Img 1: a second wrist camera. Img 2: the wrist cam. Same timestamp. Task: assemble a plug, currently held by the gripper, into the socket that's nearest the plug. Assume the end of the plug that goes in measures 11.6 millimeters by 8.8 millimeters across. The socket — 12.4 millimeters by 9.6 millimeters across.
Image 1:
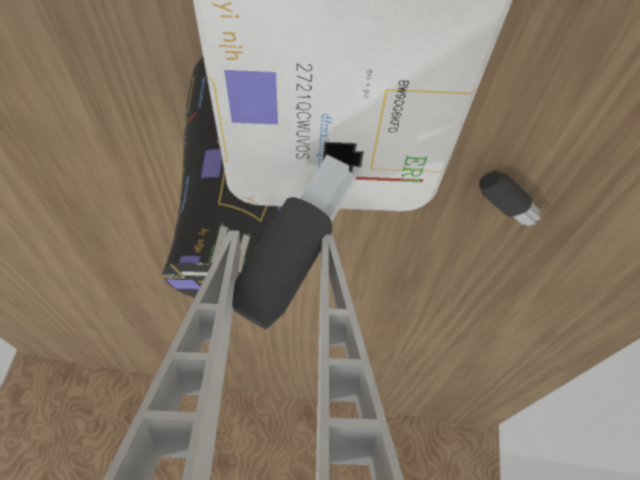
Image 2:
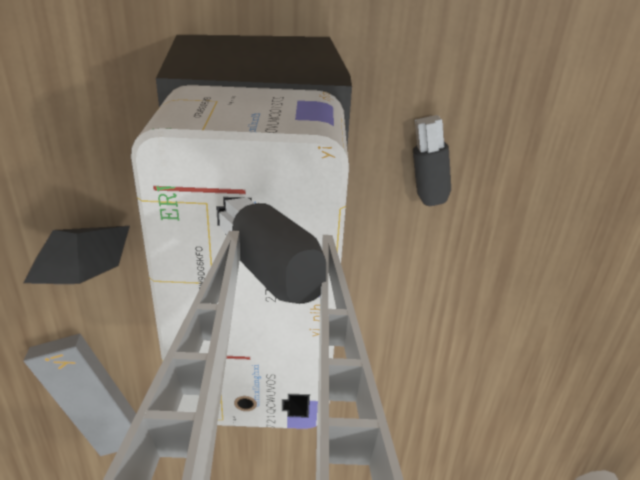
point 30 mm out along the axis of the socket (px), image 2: [222, 276]
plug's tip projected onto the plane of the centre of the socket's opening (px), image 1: [337, 161]
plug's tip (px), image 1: [337, 169]

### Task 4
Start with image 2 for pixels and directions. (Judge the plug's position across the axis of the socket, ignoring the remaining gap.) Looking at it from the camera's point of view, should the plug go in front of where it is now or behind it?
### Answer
behind

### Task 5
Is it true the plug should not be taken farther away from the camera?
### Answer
No
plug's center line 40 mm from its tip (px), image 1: [261, 295]
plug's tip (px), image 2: [237, 217]
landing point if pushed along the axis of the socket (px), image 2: [238, 212]
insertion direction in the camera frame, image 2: [0.02, -0.53, 0.85]
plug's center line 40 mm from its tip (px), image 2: [294, 266]
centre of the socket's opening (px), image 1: [338, 158]
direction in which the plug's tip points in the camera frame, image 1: [0.50, -0.82, 0.27]

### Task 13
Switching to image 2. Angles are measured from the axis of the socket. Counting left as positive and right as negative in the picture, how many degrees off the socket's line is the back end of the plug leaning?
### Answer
-24°

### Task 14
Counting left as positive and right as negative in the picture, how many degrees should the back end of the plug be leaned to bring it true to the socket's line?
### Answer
24°

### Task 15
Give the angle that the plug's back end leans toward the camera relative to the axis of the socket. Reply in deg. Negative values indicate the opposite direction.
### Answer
+20

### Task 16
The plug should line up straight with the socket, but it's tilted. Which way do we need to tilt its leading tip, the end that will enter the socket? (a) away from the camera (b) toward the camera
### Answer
b
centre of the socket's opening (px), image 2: [238, 216]

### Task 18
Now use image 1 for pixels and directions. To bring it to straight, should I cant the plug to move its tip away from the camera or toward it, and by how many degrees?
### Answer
Tip away from the camera, 11°

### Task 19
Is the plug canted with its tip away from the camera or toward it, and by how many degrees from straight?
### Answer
Tip toward the camera, 11°
